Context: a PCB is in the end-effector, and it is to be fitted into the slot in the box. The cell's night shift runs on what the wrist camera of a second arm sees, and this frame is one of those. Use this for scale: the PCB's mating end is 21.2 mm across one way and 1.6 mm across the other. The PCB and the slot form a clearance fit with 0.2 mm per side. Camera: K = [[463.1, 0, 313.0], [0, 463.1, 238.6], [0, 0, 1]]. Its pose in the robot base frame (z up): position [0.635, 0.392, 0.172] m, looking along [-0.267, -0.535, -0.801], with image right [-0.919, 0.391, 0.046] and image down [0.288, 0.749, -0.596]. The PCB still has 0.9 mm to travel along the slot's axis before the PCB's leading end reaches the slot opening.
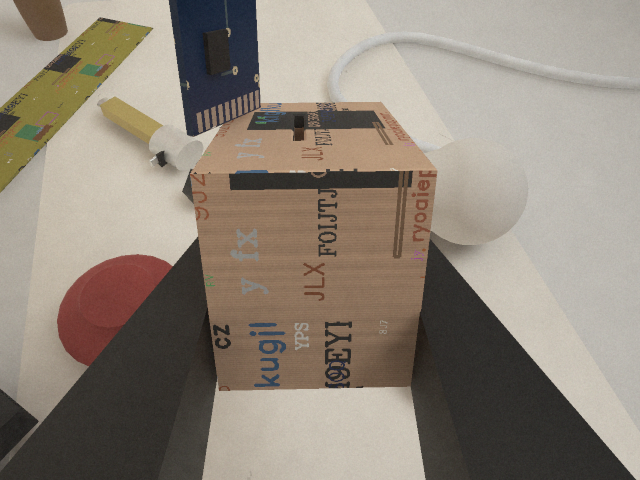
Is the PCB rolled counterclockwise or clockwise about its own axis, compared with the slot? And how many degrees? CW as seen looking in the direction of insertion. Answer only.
clockwise, 30°
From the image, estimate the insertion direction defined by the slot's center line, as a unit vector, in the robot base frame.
[0.13, 0.43, -0.89]
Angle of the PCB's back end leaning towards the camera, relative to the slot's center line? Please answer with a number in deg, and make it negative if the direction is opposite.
5
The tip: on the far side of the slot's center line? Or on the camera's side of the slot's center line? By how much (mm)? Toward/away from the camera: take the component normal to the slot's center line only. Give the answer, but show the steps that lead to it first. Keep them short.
Tip at (227, 120), slot at (298, 125)
Gap along the axis ≈ 0.9 mm
Pushed straight in, it lands at (227, 125)
Its miss has a component of 2.6 px away from the camera
Scale that way ≈ 1.17 px/mm
Offset = 2.6 / 1.17 = 2.2 mm
Final answer: far side, 2.2 mm
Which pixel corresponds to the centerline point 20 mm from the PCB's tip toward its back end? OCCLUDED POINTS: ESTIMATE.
(217, 8)
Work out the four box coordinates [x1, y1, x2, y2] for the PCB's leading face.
[187, 107, 260, 137]
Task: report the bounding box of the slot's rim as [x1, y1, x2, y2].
[292, 114, 304, 140]
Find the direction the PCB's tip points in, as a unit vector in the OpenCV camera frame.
[-0.01, 0.85, 0.53]
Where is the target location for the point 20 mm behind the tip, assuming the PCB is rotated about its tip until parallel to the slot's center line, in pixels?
(216, 7)
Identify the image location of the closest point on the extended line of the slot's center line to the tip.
(298, 121)
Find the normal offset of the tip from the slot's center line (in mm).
14.2 mm
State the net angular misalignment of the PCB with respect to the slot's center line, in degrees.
5°
